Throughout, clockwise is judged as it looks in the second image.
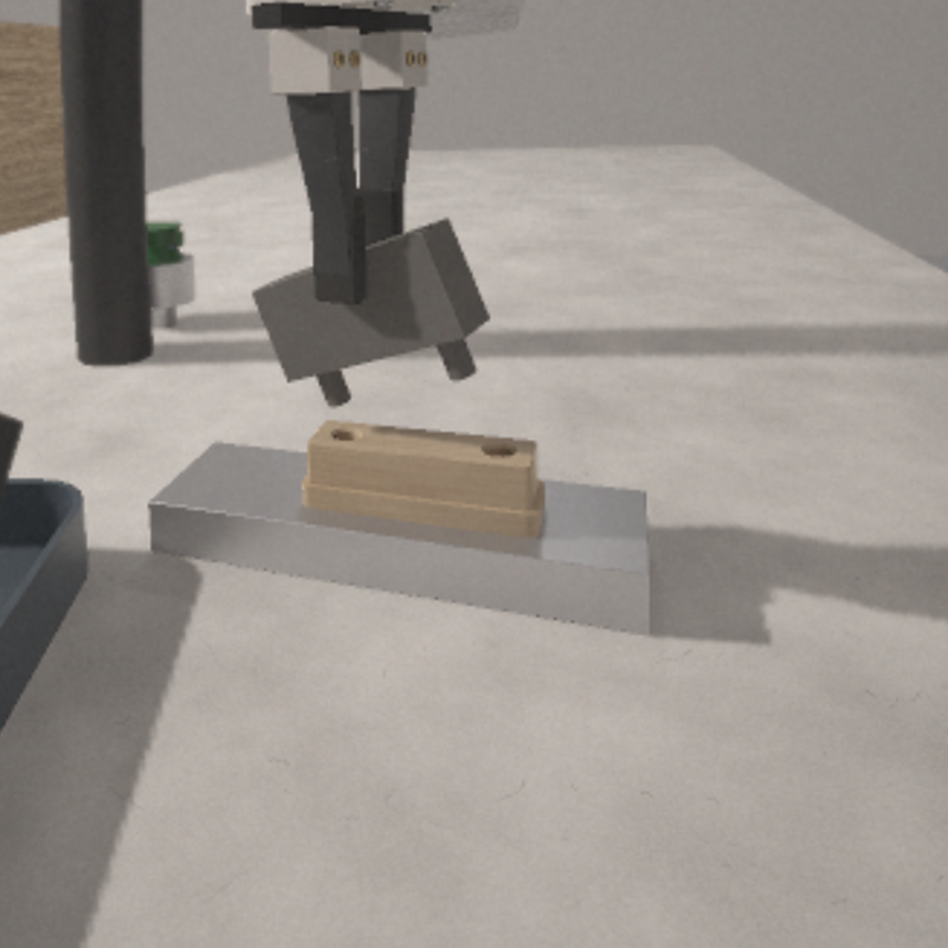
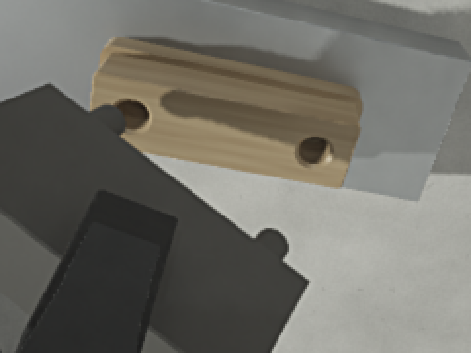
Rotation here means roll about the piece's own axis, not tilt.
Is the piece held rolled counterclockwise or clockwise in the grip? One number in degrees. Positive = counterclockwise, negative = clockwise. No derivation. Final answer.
-4
